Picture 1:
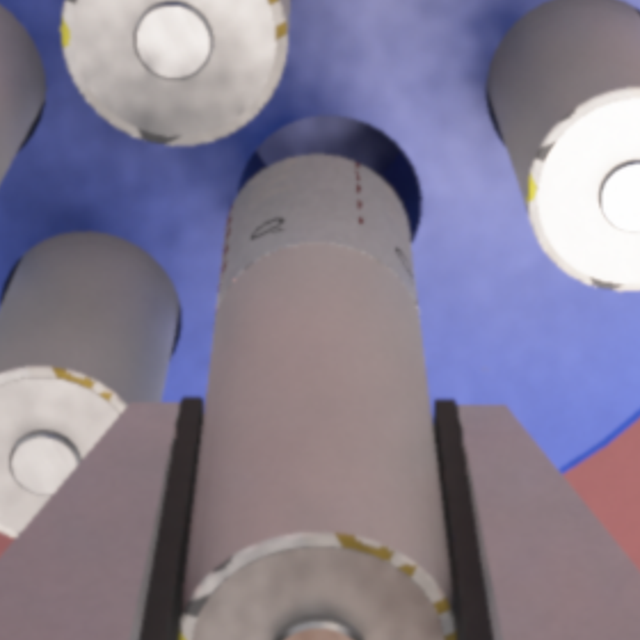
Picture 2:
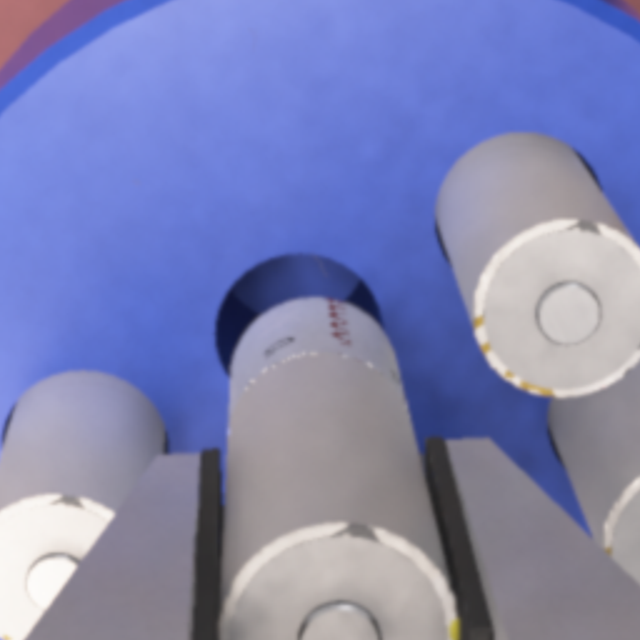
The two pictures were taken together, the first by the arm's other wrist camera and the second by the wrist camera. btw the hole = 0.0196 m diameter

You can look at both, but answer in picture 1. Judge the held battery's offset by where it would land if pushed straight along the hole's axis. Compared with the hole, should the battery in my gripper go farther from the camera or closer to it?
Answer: It should go farther from the camera.

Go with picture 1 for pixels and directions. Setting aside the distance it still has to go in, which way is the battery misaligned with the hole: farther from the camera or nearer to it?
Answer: Nearer

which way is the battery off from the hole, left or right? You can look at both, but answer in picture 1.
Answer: left

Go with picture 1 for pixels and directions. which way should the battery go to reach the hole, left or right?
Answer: right

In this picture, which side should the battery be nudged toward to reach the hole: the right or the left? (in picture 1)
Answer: It should be nudged toward the right.

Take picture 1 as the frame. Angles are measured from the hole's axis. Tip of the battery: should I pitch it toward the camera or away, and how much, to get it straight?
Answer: Away, 4°
